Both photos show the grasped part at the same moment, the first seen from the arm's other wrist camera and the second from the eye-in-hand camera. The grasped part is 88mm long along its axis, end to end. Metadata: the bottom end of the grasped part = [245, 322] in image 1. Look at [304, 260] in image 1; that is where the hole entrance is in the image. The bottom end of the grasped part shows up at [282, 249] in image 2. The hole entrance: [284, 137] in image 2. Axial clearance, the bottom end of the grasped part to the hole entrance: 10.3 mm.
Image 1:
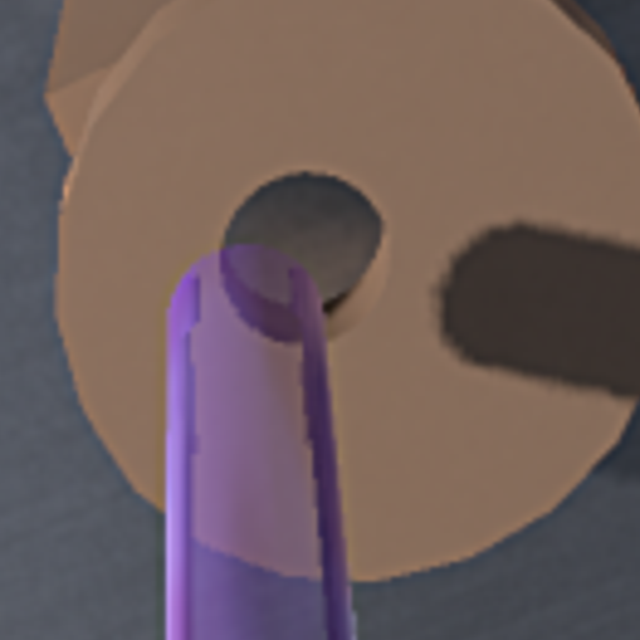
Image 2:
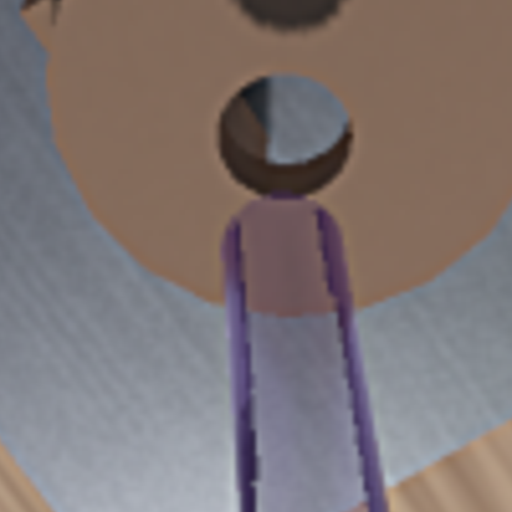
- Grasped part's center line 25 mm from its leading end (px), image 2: [305, 441]
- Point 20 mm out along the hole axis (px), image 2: [280, 273]
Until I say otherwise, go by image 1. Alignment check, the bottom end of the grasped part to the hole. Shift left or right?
Right
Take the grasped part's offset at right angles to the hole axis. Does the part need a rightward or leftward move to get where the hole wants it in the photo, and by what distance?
Rightward, 2.8 mm
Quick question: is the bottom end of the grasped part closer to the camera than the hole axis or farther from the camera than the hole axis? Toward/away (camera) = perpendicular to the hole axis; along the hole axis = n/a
Closer
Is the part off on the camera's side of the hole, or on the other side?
the camera's side
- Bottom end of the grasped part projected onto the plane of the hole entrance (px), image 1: [245, 250]
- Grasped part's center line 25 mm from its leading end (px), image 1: [257, 579]
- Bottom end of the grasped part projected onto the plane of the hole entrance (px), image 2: [284, 181]
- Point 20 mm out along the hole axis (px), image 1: [312, 410]
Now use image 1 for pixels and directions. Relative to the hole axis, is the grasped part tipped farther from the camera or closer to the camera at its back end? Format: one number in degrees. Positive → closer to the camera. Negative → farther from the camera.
-3
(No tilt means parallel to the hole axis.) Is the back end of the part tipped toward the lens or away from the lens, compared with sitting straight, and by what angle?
Away from the lens, 3°
